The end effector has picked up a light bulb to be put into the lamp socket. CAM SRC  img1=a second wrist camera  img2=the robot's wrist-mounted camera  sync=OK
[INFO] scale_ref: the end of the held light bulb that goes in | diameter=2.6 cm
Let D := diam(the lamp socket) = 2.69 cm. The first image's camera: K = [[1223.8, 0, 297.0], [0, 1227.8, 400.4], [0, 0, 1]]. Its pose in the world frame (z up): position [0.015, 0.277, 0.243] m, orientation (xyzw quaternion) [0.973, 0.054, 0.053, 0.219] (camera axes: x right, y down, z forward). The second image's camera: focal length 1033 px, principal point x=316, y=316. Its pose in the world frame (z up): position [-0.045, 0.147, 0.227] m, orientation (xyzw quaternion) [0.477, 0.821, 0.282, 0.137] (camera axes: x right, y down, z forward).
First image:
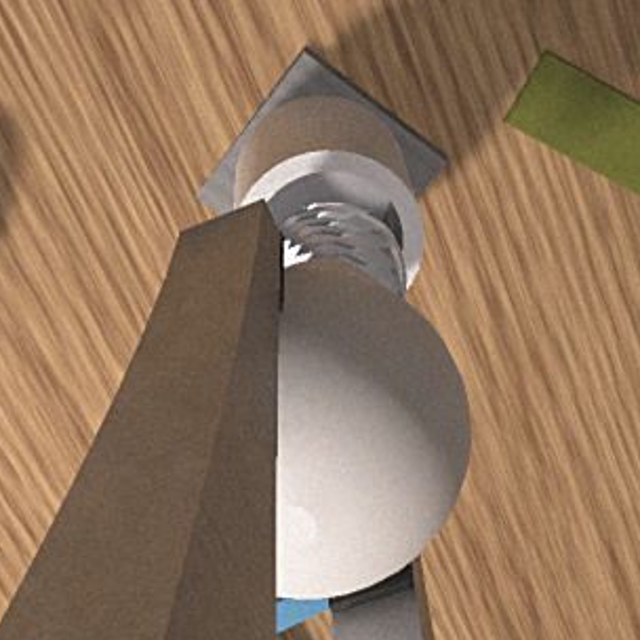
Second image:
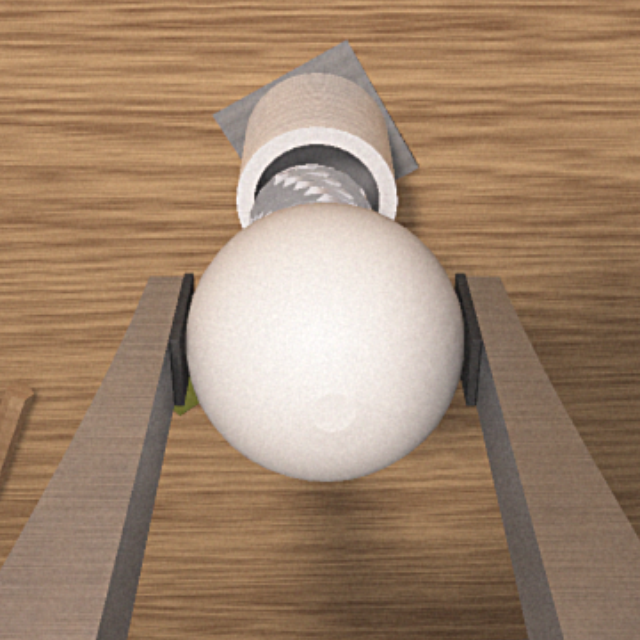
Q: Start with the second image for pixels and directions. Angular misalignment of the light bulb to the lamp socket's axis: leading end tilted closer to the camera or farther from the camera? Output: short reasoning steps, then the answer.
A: If it were straight, the light bulb would be seen about 27° from end-on
It's seen about 21° from end-on
Its rear end leans 27 - 21 = 6° closer to the camera, so its leading end points farther from the camera
Answer: farther
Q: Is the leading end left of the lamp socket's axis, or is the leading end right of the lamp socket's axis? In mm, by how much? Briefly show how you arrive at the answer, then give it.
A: Leading end at x=310, y=221, lamp socket at x=316, y=202
Gap along the axis ≈ 9.2 mm
Pushed straight in, it lands at x=311, y=202
Its miss has a component of 5.9 px left
Scale that way ≈ 4.68 px/mm
Offset = 5.9 / 4.68 = 1.3 mm
Answer: 1.3 mm left
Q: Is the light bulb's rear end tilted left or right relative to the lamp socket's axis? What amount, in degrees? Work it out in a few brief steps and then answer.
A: Leading end at x=310, y=221
50 mm back along its center line: x=323, y=330
If it were straight, that would be at x=309, y=358
The difference has a component of 14.2 px right
At about 6.11 px/mm, that's 14.2 / 6.11 = 2.3 mm
Its rear end leans asin(2.3 / 50) = 3° that way, so its leading end points left
Answer: 3° right
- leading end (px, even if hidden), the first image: x=332, y=270
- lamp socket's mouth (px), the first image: x=328, y=243
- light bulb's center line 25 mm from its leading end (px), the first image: x=322, y=335
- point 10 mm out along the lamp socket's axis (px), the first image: x=331, y=266
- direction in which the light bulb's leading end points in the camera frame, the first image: [0.09, -0.49, 0.87]
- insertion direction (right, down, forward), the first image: [-0.03, -0.50, 0.87]
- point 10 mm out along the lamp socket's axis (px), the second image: x=316, y=224
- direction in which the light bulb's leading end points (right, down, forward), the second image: [-0.05, -0.43, 0.90]
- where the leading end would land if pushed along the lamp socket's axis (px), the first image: x=330, y=249
